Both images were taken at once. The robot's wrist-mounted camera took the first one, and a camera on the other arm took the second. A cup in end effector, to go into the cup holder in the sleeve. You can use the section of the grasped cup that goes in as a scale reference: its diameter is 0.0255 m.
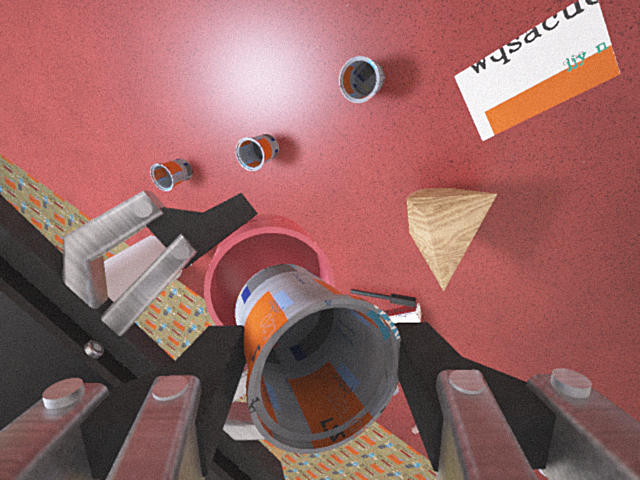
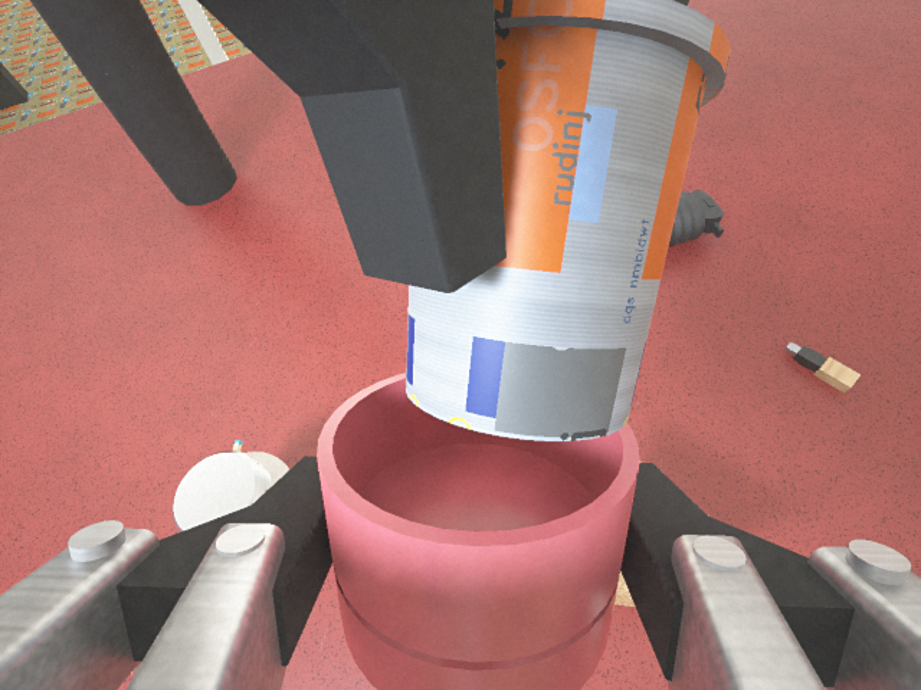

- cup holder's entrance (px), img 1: [271, 290]
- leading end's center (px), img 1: [282, 308]
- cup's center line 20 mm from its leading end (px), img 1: [305, 341]
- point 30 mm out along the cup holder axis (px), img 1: [279, 344]
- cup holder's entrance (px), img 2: [476, 427]
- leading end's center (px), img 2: [514, 394]
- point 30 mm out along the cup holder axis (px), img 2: [479, 160]
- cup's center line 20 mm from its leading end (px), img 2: [537, 218]
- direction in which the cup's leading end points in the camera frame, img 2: [-0.09, 0.97, 0.23]
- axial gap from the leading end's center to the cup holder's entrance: 5 mm
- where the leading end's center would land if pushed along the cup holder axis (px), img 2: [512, 428]
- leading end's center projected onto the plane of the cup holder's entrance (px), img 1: [280, 301]
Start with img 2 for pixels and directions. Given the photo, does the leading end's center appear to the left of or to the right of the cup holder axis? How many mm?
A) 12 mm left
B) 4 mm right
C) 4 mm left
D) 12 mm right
B
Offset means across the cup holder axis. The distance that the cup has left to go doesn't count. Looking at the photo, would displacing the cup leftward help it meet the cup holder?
Yes
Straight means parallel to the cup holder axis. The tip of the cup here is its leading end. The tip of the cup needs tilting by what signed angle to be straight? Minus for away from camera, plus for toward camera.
-10°
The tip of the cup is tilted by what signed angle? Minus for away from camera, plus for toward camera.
+10°
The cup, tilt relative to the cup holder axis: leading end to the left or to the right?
left
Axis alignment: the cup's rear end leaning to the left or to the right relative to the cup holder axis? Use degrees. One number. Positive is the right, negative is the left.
5
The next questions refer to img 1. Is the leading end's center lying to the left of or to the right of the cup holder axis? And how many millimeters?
2 mm right
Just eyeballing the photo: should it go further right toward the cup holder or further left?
It should go further left.
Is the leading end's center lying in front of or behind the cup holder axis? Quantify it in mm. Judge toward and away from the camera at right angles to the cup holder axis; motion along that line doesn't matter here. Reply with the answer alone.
4 mm behind
